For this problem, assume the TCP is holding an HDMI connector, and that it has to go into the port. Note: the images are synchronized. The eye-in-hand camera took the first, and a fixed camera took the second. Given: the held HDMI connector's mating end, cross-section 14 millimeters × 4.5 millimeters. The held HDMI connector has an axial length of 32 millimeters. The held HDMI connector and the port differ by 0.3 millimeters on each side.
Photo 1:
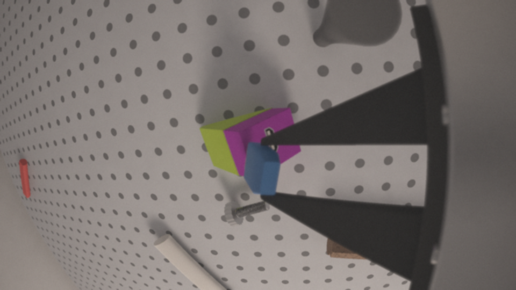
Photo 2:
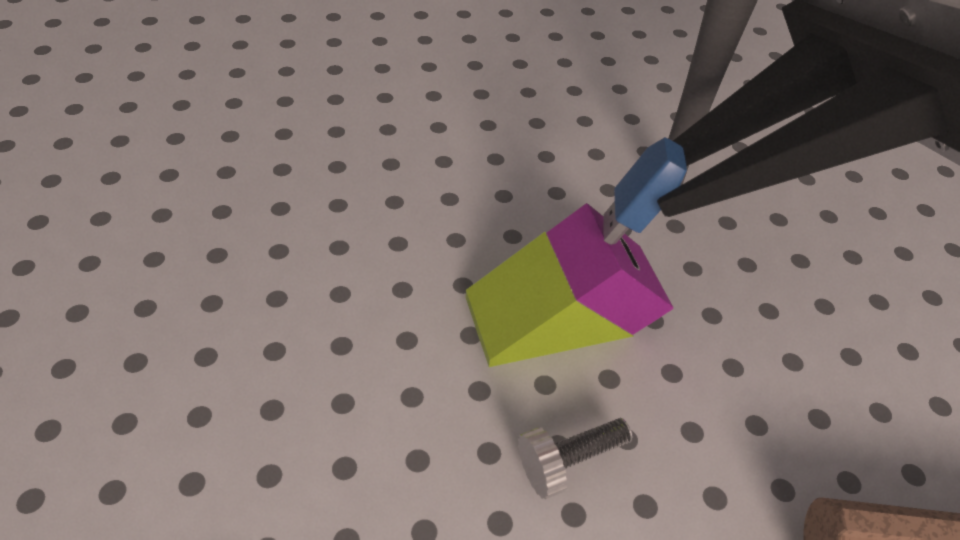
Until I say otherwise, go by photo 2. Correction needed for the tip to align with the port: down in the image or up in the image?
Down

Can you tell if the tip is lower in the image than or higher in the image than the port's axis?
Higher

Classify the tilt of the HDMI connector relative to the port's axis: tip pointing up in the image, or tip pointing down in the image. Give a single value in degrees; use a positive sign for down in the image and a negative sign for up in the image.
+12.1

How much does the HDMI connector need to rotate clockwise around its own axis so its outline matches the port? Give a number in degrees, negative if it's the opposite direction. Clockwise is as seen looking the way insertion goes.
-25.7

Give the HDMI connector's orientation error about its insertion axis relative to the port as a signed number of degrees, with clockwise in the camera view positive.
25.7°

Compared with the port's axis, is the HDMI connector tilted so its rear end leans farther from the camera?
No

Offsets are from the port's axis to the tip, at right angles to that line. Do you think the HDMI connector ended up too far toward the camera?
Yes
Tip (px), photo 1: (250, 156)
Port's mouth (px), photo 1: (272, 140)
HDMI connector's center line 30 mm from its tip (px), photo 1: (268, 176)
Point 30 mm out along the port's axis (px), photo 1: (312, 145)
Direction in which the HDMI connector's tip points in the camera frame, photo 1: [-0.27, -0.23, 0.94]
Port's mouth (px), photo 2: (628, 252)
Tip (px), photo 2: (609, 231)
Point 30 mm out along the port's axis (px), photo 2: (707, 197)
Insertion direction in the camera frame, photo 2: [-0.75, 0.56, 0.36]
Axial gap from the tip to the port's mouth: 2 mm
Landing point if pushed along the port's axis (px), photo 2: (604, 234)
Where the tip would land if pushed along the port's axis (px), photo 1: (248, 155)

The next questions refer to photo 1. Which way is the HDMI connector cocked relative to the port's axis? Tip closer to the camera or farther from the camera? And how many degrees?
Farther, 18.0°
